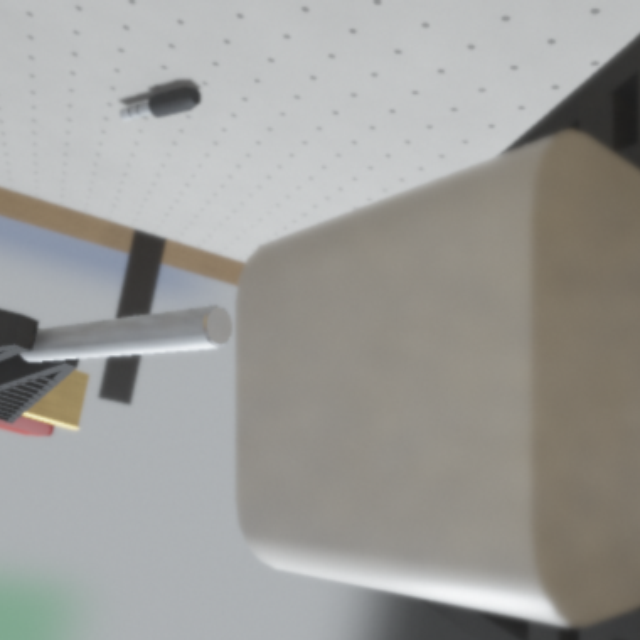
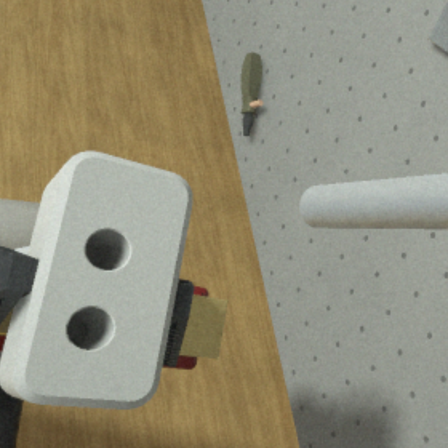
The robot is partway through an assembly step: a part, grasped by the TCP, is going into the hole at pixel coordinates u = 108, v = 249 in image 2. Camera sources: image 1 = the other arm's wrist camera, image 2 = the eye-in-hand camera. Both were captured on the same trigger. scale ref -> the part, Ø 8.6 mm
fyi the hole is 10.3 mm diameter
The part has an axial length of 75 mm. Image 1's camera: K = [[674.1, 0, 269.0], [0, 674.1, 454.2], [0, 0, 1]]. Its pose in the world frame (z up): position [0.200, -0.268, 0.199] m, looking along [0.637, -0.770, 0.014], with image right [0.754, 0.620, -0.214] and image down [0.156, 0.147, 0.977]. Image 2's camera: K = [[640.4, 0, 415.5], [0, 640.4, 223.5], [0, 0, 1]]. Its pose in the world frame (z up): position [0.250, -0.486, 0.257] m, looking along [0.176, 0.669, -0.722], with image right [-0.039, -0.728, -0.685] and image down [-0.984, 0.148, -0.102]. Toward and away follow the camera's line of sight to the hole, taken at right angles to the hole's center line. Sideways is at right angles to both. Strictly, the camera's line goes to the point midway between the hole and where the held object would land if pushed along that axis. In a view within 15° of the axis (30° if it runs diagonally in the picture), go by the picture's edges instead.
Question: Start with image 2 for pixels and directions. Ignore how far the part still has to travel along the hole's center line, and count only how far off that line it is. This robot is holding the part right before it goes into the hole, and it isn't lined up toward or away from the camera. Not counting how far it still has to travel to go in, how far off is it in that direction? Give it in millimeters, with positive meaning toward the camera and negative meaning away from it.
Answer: -23.1 mm
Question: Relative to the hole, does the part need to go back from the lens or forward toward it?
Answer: Forward toward the lens, 23.1 mm.
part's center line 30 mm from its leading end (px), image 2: (410, 203)
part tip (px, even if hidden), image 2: (316, 206)
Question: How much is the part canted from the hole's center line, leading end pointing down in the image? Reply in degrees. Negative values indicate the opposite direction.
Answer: -8.9
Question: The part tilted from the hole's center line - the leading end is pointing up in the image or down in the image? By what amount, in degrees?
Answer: up, 8.9°
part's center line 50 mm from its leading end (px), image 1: (81, 340)
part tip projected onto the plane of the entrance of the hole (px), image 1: (480, 261)
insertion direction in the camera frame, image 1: [0.65, 0.00, -0.76]
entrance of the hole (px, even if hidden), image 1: (455, 437)
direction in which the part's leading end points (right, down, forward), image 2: [-0.64, 0.00, 0.77]
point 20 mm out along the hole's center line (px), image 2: (130, 238)
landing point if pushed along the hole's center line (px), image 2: (206, 247)
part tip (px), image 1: (220, 326)
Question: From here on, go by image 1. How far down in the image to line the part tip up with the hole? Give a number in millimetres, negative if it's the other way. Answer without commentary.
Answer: 22.8
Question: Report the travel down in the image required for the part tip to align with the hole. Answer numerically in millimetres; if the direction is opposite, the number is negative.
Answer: 22.8
